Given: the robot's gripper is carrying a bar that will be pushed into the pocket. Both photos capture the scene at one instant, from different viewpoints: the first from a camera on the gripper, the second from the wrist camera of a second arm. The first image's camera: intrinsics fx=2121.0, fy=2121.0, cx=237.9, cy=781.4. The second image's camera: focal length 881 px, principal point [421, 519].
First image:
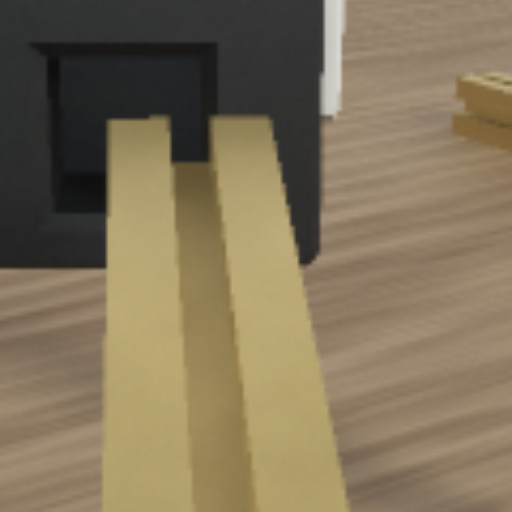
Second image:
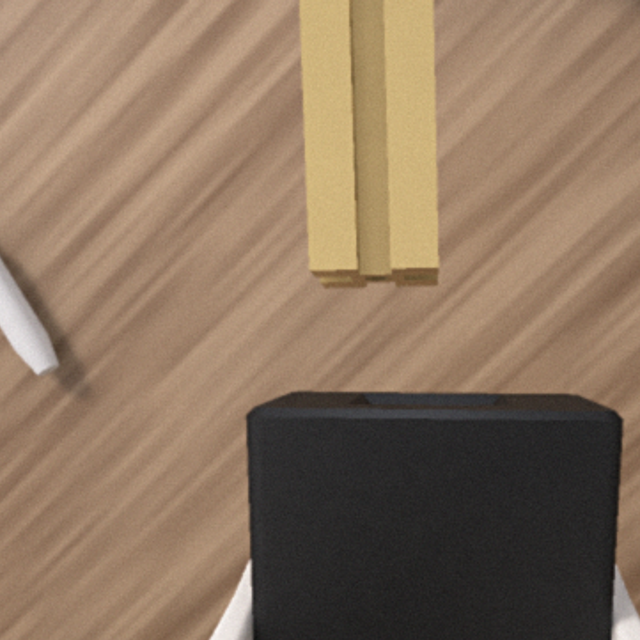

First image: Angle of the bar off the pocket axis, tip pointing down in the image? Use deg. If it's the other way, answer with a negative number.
-5
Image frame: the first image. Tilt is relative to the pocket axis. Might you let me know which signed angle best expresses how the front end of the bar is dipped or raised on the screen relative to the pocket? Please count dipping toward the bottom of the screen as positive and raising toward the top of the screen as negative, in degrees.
-5°
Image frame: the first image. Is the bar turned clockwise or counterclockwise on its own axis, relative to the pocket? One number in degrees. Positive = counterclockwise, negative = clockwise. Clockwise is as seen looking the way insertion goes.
0
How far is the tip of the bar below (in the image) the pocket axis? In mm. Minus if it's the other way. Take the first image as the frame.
+2
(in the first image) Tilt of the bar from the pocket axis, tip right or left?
left
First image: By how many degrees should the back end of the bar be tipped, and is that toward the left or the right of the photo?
2°, toward the left.
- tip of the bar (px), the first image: [190, 196]
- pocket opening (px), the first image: [124, 139]
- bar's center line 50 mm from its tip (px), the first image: [208, 404]
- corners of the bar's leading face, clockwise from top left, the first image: [109, 119], [269, 116], [268, 271], [115, 273]
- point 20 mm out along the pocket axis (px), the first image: [116, 184]
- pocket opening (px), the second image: [431, 398]
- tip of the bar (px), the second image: [377, 278]
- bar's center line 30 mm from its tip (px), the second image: [370, 23]
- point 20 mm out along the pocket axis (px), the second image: [433, 231]
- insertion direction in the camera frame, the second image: [-0.01, 0.98, 0.21]
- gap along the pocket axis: 15 mm
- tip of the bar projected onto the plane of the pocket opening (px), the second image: [378, 397]
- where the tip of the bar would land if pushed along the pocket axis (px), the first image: [191, 163]
